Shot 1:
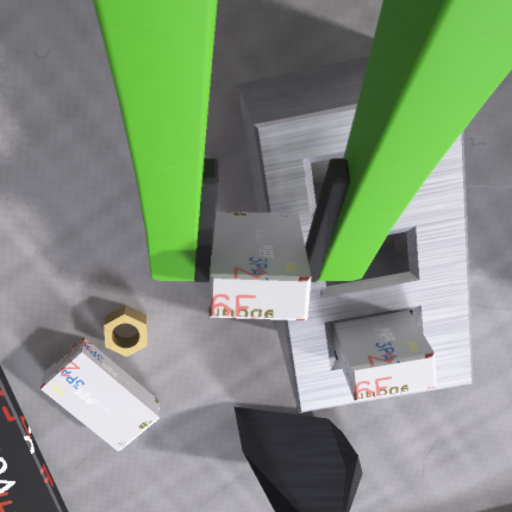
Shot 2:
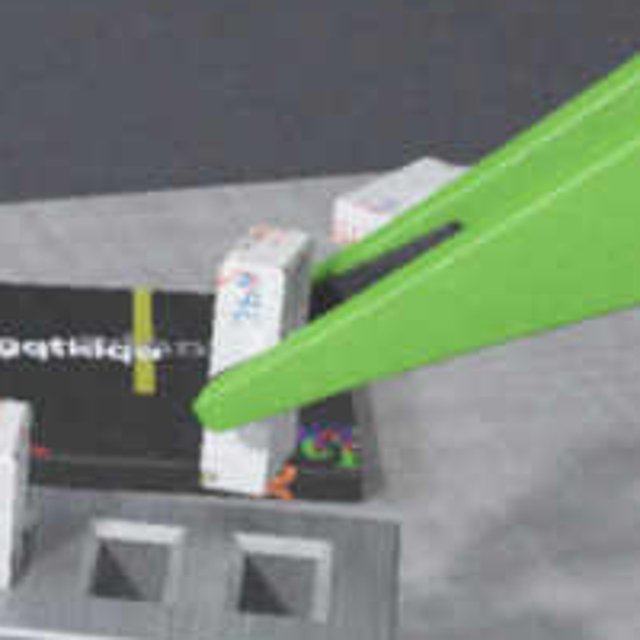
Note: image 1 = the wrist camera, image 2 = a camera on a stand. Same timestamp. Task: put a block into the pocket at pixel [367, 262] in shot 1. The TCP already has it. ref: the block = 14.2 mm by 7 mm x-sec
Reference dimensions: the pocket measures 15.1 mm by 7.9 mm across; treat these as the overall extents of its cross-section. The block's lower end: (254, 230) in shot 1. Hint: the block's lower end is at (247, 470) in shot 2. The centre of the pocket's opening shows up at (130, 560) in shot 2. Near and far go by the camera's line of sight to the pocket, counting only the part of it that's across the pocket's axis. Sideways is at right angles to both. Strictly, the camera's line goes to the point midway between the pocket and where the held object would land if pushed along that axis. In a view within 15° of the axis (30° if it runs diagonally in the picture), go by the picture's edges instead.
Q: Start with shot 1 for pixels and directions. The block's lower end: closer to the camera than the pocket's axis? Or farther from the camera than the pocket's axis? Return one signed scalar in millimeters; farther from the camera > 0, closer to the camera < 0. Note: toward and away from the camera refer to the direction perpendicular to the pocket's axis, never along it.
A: -15.4
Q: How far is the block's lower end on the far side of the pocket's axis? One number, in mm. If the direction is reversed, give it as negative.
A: -15.4
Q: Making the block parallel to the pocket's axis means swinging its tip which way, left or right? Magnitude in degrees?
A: left, 4.2°
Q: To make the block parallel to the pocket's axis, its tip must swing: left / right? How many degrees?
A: left, 4.2°
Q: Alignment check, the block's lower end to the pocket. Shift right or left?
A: right
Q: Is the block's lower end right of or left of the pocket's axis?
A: left
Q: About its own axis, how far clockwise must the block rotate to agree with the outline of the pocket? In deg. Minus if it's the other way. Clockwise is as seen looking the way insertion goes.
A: -11.5
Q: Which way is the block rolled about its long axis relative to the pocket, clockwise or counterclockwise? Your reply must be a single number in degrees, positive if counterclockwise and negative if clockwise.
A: -11.5
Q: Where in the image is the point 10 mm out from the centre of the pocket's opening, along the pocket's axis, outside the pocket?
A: (380, 286)
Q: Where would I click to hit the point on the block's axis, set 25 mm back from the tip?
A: (258, 295)
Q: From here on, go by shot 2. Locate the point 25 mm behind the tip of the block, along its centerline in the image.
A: (268, 255)
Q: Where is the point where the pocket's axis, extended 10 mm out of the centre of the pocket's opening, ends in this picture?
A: (137, 477)
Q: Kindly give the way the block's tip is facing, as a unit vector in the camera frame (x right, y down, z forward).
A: [-0.04, 0.91, 0.41]
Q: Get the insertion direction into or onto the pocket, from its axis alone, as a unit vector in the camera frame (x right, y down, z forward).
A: [-0.03, 0.88, 0.47]
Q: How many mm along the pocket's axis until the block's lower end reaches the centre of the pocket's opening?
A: 2.7 mm
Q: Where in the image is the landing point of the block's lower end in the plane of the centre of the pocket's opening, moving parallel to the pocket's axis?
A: (245, 492)
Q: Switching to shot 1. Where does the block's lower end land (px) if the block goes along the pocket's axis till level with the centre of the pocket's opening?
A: (253, 225)
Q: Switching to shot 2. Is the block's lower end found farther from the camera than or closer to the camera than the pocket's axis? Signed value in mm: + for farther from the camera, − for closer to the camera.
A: 18.4
